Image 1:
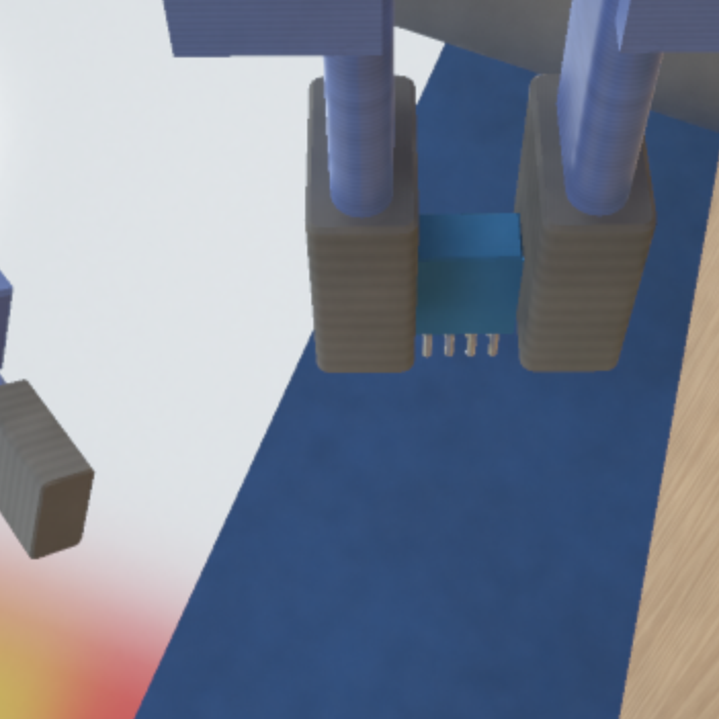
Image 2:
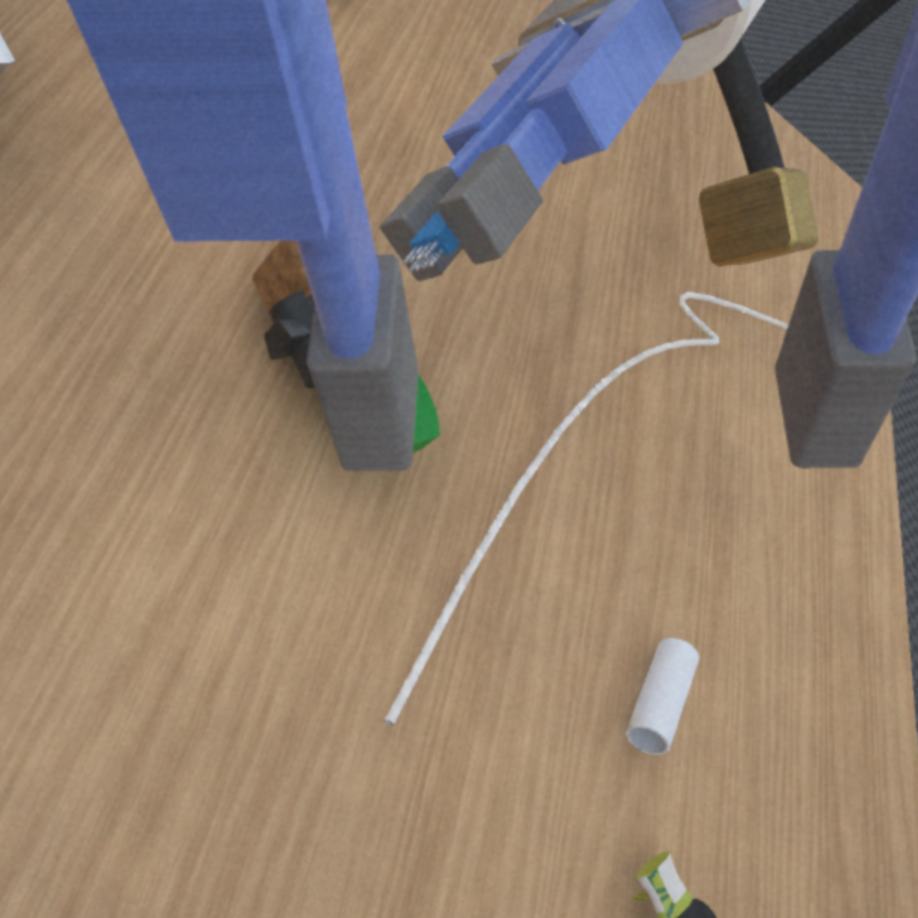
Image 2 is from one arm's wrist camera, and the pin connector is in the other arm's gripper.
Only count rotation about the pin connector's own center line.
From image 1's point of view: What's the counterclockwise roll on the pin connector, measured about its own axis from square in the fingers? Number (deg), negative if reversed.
+0.5
